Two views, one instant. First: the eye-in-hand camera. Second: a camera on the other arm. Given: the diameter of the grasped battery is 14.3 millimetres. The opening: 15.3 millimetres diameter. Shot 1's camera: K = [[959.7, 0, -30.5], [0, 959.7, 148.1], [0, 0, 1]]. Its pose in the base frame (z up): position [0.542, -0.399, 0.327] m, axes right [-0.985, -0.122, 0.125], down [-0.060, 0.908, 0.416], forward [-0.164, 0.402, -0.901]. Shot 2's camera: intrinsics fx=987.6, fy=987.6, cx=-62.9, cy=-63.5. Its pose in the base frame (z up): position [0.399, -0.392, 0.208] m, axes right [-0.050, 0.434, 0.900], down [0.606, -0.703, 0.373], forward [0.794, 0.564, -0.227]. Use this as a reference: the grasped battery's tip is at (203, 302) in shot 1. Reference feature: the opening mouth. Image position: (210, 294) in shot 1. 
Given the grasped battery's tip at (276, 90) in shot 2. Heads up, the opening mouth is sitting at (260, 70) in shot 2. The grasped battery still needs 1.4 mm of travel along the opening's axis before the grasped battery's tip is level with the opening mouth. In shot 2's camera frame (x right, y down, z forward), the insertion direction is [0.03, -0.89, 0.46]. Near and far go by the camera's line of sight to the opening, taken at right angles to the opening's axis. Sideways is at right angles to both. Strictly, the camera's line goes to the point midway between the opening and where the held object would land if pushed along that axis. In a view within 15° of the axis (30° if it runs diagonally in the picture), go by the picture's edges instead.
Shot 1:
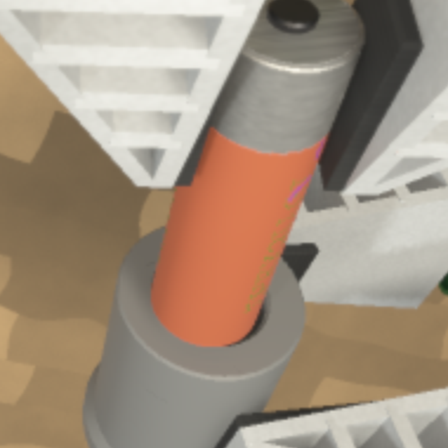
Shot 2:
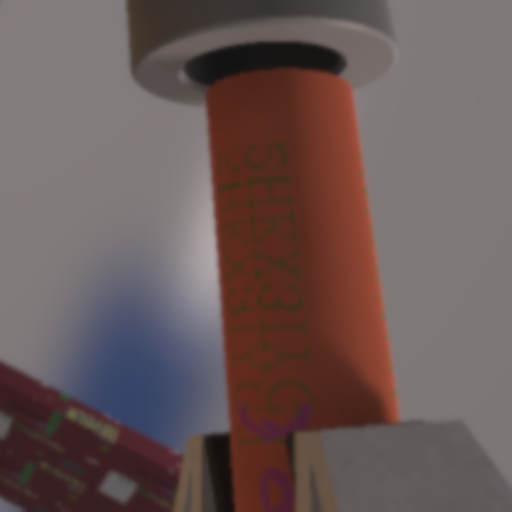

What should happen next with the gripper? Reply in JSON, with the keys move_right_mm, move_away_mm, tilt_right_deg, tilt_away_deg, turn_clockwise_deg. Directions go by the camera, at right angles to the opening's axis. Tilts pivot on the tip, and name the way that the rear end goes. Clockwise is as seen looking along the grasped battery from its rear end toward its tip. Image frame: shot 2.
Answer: {"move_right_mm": -1.3, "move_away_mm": -2.4, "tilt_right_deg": 1, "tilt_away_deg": 1, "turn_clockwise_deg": 0}
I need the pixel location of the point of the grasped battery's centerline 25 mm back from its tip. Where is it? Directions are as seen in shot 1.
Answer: (239, 184)
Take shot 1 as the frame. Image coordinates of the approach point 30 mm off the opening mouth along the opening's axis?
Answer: (257, 154)
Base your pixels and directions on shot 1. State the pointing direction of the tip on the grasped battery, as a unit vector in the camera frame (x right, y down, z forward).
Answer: [0.01, 0.67, 0.74]
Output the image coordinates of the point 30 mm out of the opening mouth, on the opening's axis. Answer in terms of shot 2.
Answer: (302, 395)
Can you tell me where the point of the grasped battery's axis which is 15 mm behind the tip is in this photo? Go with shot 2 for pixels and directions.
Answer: (293, 239)
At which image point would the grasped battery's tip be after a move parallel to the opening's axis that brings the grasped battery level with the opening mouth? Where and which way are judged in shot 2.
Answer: (275, 77)
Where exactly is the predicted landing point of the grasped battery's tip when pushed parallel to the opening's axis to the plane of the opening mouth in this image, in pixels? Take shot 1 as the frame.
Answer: (201, 308)
